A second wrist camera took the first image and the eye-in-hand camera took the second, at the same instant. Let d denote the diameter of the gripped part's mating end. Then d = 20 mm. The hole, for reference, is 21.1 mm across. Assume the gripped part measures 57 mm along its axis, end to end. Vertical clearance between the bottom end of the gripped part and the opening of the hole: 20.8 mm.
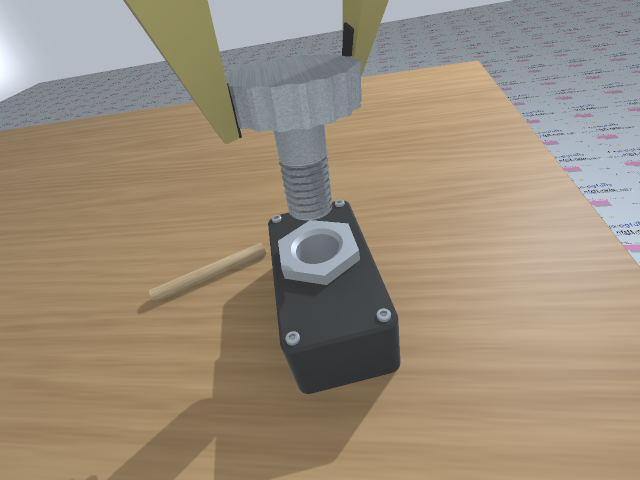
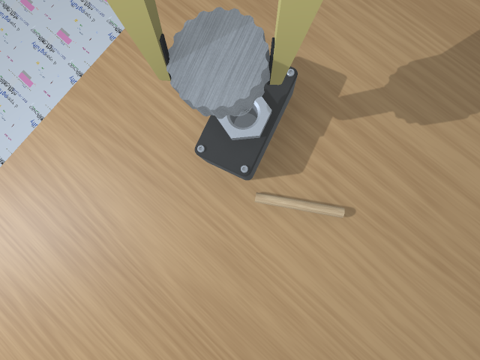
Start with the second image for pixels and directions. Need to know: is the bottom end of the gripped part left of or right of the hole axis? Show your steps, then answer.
Lower end at [239, 102], hole at [243, 113]
Gap along the axis ≈ 20.8 mm
Pushed straight in, it lands at [241, 113]
Its miss has a component of 1.7 px left
Scale that way ≈ 1.36 px/mm
Offset = 1.7 / 1.36 = 1.2 mm
Answer: left
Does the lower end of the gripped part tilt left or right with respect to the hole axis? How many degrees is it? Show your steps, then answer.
Lower end at [239, 102]
50 mm back along its center line: [219, 65]
If it were straight, that would be at [229, 62]
The difference has a component of 10.2 px left
At about 2.1 px/mm, that's 10.2 / 2.1 = 4.9 mm
Its back end leans asin(4.9 / 50) = 6° that way, so its lower end points right
Answer: right, 6°
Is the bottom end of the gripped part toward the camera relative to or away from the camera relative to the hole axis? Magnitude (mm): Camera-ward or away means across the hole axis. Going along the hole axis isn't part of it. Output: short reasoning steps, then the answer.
The second image: lower end at [239, 102], hole at [243, 113]
The first image: lower end at [310, 208], hole at [316, 245]
Let g be the gap along the axis, d the offset away from the second image's camera, and s the offset to the right in the second image
s ≈ -1.2 mm
In the second image it looks 7.3 mm out along the axis: 0.34 g + 0.94 d + 0.01 s = 7.3
In the first image it looks 16.1 mm out along the axis: 0.76 g - 0.5 d - 0.41 s = 16.1
Solving: g = 20.7 mm, d = 0.3 mm
Answer: away, 0.3 mm
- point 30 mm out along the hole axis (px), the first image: [304, 192]
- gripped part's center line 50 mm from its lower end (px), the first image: [293, 89]
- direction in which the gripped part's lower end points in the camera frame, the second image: [0.18, 0.07, 0.98]
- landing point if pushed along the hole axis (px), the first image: [318, 244]
